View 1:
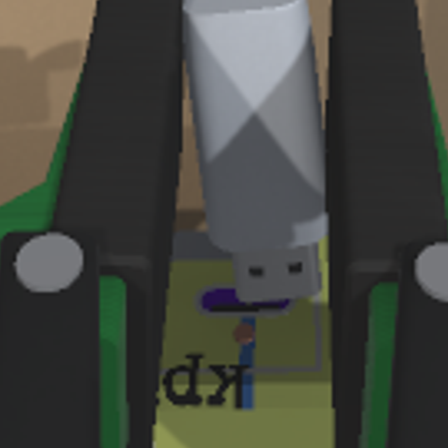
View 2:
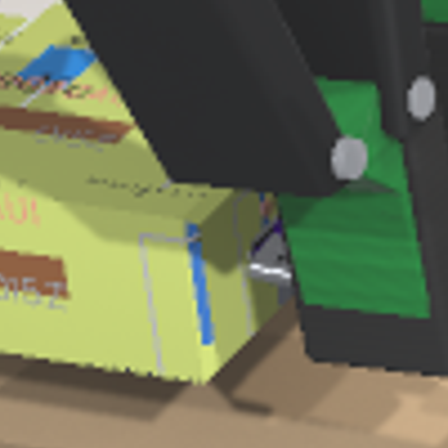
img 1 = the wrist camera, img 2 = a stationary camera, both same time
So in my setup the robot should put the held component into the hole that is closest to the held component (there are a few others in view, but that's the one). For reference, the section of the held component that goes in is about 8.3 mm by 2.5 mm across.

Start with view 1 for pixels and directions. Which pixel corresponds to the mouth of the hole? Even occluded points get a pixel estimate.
[245, 300]
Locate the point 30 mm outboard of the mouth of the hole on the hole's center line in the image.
[236, 27]
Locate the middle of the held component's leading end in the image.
[279, 293]
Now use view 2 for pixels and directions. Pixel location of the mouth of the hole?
[269, 239]
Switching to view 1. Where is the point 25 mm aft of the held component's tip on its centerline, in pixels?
[249, 50]
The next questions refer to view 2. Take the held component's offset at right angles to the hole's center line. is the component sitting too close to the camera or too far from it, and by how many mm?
too close to the camera, 2.7 mm
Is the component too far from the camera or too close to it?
Too close to the camera, by 2.7 mm.
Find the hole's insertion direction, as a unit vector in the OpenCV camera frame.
[-0.94, -0.14, 0.31]
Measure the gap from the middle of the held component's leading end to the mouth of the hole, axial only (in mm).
0.6 mm
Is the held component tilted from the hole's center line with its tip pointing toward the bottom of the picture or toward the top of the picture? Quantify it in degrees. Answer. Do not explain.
up, 3.1°
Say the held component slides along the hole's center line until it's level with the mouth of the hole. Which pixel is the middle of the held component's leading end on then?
[256, 254]
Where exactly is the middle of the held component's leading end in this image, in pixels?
[260, 255]
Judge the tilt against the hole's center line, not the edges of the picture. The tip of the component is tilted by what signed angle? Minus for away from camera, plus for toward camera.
+8.3°
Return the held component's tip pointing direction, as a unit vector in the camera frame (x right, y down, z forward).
[-0.97, -0.20, 0.16]
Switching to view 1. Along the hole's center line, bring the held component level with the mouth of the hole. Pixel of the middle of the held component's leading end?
[280, 297]
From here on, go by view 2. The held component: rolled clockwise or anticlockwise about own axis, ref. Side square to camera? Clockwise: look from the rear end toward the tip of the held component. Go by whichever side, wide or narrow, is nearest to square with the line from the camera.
anticlockwise
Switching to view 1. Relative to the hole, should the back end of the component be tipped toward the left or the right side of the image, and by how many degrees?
Toward the right side, 5.1 degrees
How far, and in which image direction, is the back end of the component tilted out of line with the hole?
5.1° to the left
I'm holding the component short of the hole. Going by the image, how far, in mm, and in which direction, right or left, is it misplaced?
3.3 mm, right
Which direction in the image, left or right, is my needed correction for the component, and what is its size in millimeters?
Left, 3.3 mm
